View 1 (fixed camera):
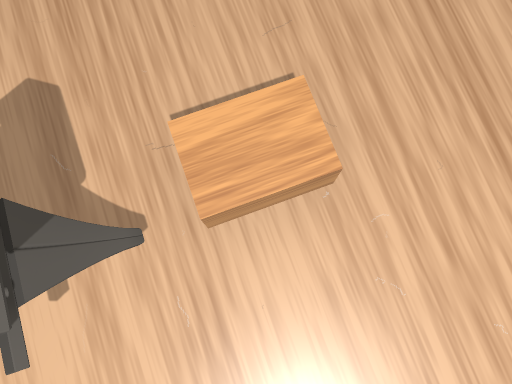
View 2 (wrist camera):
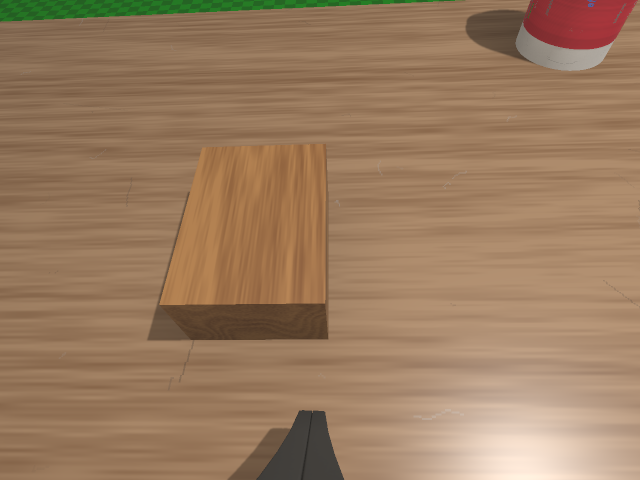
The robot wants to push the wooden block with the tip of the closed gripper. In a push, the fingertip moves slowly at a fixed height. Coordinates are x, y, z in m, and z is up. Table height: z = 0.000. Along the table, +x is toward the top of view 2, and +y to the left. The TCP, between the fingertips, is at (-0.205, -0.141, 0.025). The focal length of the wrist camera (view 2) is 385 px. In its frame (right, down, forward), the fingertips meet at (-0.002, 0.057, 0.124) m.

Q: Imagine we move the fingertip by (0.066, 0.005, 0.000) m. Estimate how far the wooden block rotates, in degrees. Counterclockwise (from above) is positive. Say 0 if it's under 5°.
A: 15

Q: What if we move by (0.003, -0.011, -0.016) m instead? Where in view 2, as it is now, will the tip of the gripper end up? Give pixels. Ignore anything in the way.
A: (346, 416)
